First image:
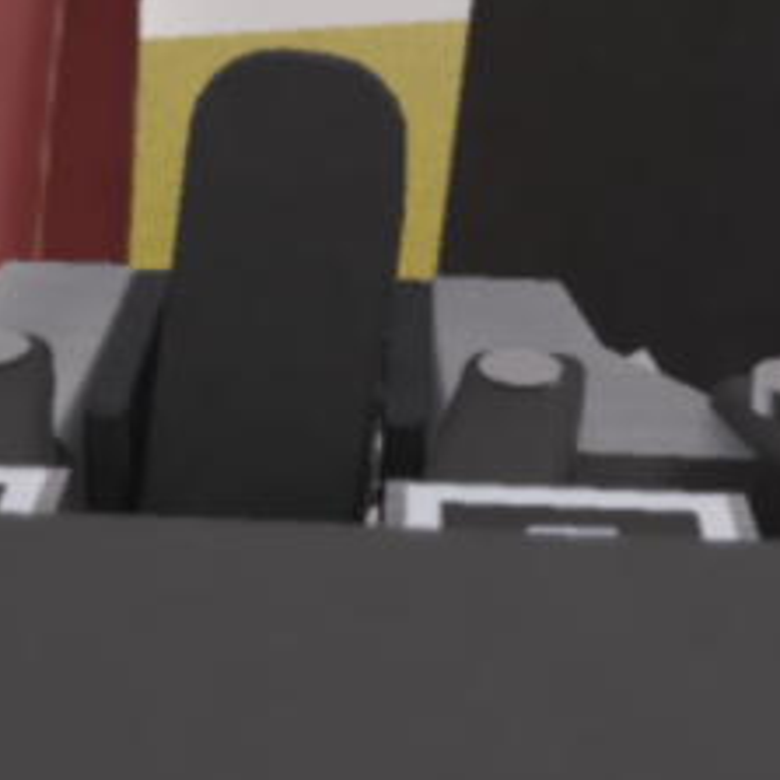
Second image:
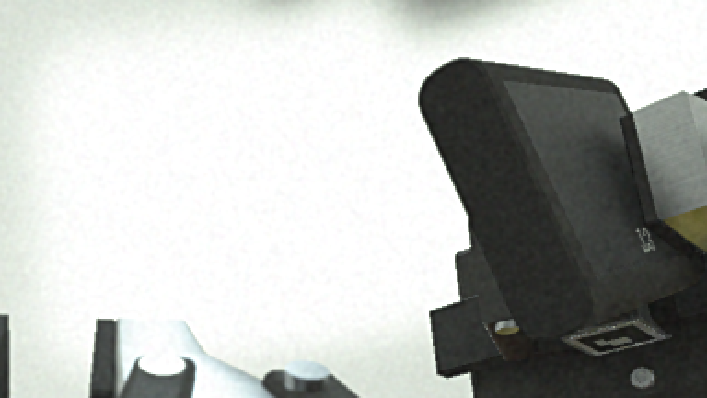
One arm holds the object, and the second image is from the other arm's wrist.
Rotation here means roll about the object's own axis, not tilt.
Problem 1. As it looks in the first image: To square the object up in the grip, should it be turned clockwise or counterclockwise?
counterclockwise
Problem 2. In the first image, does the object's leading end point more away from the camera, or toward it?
away
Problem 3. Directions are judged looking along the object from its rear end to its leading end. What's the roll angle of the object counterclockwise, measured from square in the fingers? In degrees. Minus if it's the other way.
-5
